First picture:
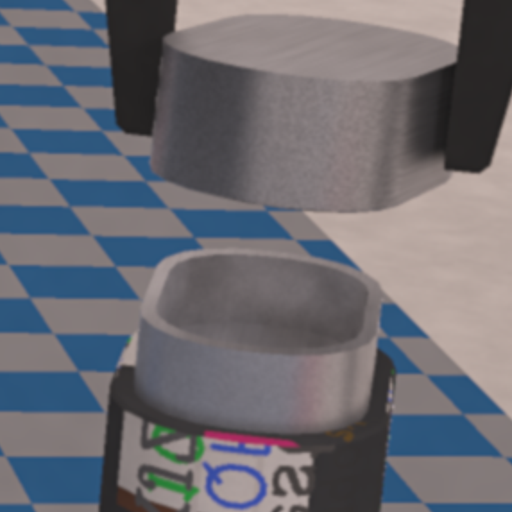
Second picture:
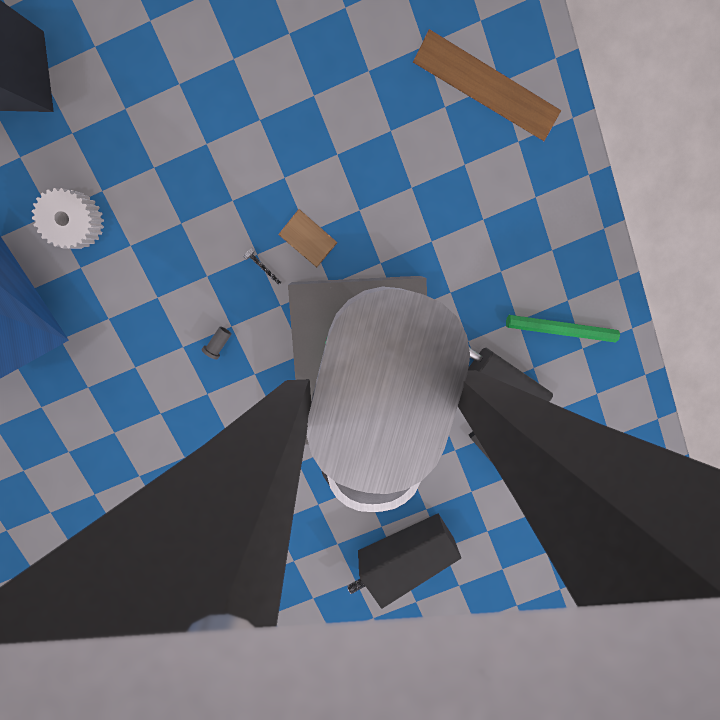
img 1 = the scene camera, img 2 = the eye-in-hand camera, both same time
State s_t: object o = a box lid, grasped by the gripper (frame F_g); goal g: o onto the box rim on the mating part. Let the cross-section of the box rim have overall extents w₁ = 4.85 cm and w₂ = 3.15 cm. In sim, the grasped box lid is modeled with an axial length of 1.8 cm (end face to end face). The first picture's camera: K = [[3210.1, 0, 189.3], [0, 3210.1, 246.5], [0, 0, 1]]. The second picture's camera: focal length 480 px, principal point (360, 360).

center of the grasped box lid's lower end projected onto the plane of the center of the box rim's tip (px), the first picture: (294, 251)

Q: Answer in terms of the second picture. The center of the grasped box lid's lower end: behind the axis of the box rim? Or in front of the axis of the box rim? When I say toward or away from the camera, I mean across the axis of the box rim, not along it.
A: in front

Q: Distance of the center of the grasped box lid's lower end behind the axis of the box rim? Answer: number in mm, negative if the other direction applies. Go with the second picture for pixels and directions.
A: -25
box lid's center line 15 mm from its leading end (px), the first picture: (316, 68)

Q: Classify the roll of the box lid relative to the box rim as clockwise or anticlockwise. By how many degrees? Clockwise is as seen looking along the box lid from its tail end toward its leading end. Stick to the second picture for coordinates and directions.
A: clockwise, 17 degrees

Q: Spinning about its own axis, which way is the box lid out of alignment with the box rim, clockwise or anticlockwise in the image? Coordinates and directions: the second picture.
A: It's out clockwise.

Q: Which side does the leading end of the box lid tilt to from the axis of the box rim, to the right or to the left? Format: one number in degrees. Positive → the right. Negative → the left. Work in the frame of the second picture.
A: -1
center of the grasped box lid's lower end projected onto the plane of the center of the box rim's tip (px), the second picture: (378, 369)
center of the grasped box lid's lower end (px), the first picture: (303, 171)
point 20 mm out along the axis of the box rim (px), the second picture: (378, 473)
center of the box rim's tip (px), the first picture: (264, 299)

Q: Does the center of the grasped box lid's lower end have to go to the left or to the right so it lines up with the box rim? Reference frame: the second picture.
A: left

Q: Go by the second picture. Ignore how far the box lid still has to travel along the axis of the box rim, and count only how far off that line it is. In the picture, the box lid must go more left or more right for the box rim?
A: More left

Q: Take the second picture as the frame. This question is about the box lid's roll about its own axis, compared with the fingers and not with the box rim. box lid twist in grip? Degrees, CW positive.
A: +17°

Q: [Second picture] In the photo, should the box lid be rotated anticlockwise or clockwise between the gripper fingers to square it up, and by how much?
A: It should be rotated 17° anticlockwise between the fingers.

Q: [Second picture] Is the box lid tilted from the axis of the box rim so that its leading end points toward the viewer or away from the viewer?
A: away
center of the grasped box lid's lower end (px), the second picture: (381, 379)
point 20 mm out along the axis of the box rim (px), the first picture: (278, 156)
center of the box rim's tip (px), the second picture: (373, 444)

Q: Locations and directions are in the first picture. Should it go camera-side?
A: Yes.
